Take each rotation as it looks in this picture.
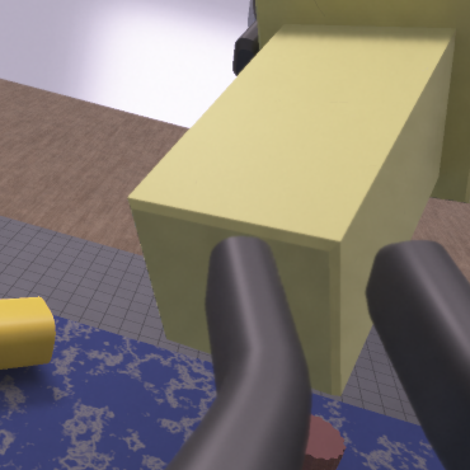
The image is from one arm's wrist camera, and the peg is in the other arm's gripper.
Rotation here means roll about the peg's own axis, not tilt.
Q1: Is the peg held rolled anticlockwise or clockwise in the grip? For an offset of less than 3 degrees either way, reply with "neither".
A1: anticlockwise
